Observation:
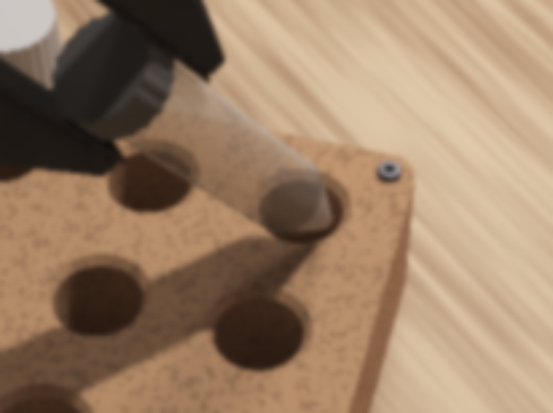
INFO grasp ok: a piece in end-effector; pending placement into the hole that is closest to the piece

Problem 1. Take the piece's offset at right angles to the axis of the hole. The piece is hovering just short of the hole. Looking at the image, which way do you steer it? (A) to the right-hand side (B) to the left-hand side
B
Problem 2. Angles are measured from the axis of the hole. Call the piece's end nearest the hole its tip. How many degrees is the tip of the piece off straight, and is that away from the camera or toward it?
18.3°, away from the camera
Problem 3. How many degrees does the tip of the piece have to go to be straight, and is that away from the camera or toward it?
18.3°, toward the camera
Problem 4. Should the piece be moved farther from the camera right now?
Yes
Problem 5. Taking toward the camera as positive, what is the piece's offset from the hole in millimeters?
7 mm
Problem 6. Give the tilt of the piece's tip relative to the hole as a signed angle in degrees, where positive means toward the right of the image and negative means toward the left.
+30.0°
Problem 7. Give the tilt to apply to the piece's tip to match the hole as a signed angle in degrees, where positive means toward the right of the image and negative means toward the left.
-30.0°
